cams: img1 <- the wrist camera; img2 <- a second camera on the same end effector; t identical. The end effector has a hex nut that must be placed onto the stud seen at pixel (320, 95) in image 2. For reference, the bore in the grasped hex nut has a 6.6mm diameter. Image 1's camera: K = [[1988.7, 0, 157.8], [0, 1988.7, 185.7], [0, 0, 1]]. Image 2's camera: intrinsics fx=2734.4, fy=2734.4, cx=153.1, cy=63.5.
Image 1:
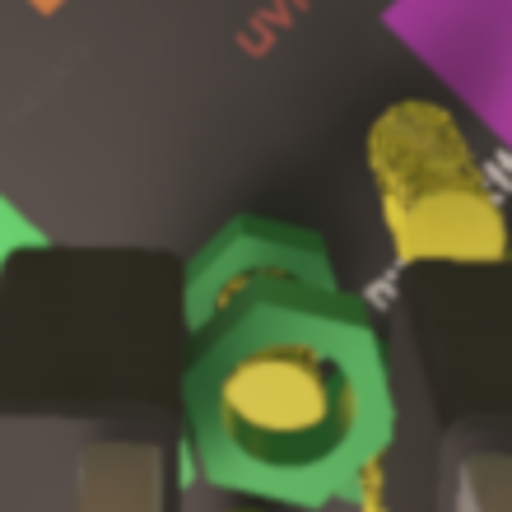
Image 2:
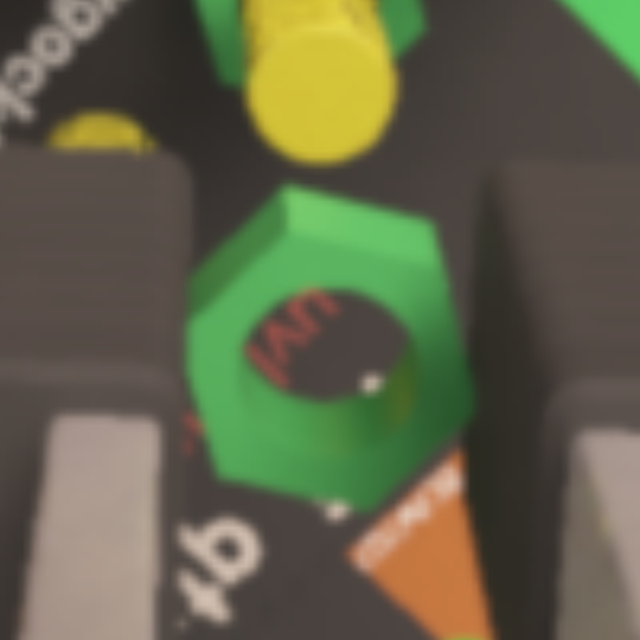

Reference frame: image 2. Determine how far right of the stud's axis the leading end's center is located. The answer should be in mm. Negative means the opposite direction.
-1.0

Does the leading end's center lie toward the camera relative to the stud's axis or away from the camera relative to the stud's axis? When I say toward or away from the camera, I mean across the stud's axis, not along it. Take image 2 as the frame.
away

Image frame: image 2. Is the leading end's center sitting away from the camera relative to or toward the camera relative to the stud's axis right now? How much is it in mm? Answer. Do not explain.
away, 5.9 mm
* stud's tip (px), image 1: (272, 407)
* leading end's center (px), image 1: (284, 368)
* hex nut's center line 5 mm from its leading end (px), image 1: (288, 405)
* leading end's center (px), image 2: (323, 321)
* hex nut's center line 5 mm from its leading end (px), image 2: (328, 372)
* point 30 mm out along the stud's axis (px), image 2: (360, 383)
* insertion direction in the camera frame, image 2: [0.02, -0.27, 0.96]
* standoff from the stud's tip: 9.5 mm
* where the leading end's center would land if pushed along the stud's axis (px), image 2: (314, 236)
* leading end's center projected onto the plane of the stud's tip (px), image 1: (277, 307)

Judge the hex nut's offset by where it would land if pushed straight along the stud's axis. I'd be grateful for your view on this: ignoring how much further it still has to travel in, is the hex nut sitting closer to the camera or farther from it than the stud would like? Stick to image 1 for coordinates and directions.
closer
